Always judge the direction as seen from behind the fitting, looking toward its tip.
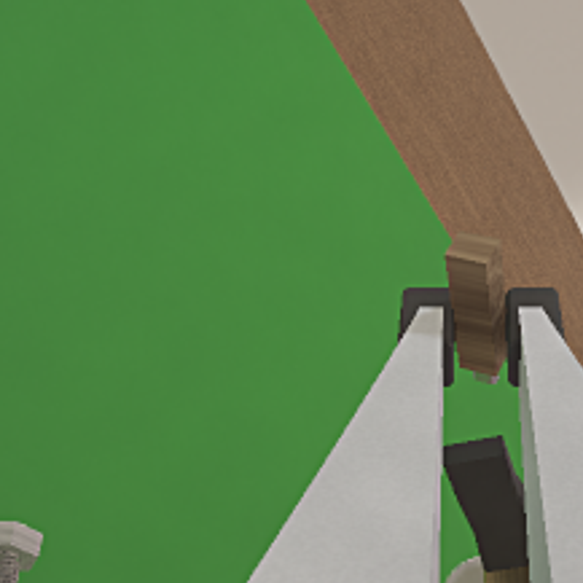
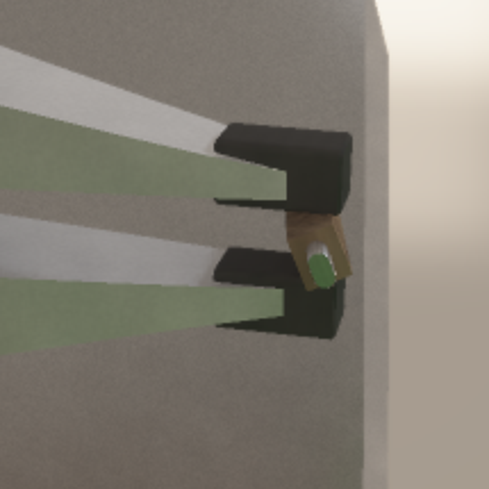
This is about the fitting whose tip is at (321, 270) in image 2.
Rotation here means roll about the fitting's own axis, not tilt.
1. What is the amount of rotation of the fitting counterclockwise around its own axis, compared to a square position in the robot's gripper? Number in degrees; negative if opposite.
-23

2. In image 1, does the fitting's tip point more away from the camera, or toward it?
away
